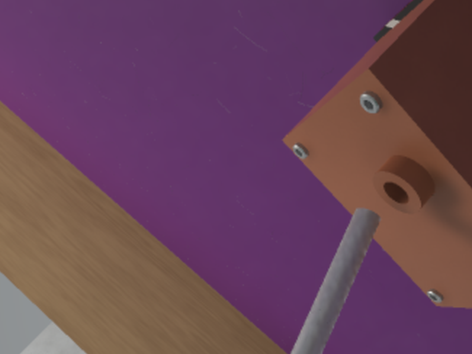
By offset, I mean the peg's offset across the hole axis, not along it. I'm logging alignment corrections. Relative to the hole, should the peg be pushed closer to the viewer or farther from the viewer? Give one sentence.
It should be pushed closer to the viewer.

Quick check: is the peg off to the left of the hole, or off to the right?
It's off to the left.

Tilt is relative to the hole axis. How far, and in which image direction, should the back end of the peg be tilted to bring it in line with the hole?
17° to the left

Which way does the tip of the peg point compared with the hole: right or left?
Left

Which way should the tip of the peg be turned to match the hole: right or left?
Right

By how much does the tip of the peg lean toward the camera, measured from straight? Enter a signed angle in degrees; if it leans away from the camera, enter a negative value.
3°
